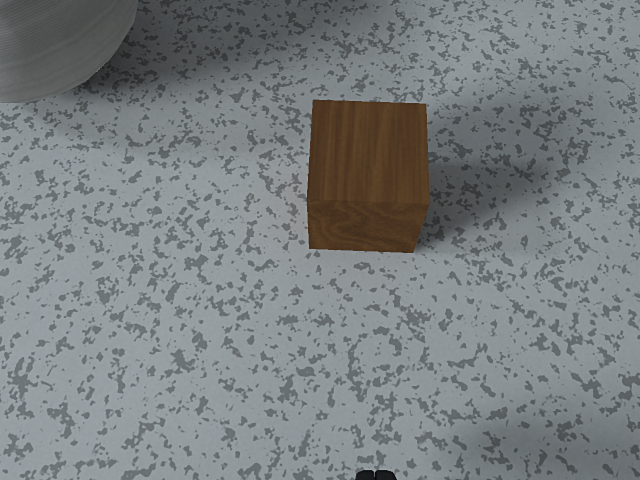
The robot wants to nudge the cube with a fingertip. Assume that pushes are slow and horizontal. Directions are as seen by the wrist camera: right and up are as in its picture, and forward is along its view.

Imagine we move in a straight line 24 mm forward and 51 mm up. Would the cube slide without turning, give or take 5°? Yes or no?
Yes

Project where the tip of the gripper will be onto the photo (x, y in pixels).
(365, 211)

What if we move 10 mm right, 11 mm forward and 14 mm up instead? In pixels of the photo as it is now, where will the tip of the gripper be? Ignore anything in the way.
(419, 389)

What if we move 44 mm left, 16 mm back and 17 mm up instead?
(113, 412)
